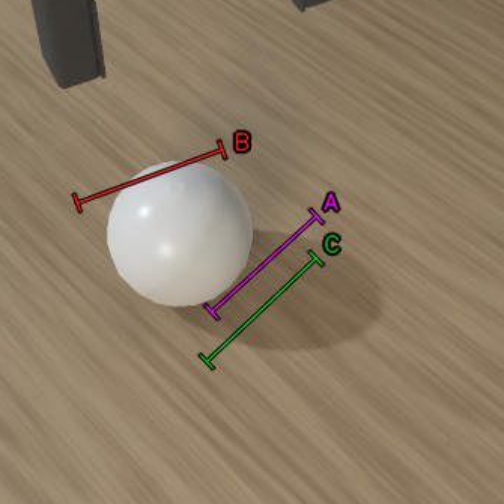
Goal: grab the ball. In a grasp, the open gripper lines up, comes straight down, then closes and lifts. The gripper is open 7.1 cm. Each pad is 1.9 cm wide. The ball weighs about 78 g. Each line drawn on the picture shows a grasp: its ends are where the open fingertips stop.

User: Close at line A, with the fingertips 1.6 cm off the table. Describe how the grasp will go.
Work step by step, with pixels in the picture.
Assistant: Open fingertips: [211, 312] and [316, 216]
Way in: a finger hits the ball at [193, 254].
Answer: A finger hits the ball on the way in.
